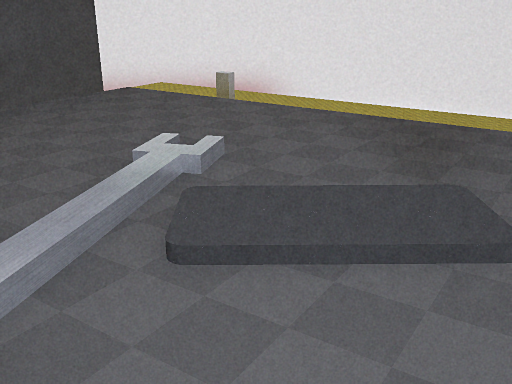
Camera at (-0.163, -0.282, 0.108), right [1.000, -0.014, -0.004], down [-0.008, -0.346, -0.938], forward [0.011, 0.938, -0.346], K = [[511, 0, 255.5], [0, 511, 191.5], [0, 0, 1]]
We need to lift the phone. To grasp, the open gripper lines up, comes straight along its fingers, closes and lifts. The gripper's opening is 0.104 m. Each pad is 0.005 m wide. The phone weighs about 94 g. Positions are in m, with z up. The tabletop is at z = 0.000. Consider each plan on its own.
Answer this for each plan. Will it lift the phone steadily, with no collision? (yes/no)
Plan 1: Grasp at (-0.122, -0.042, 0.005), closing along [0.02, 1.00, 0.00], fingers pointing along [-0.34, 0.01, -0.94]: yes
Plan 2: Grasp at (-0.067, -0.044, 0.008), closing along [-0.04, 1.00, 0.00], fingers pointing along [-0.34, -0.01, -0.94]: yes
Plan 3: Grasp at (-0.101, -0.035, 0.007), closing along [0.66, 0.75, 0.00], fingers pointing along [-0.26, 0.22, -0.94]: no
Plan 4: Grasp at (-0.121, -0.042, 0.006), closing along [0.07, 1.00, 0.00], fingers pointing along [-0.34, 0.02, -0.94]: yes
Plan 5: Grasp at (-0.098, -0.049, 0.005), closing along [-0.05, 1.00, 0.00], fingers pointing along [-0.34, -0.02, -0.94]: yes
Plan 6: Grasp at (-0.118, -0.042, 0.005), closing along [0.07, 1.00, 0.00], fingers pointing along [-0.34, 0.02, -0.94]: yes
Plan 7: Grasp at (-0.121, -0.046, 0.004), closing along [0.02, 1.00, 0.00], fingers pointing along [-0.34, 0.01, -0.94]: yes
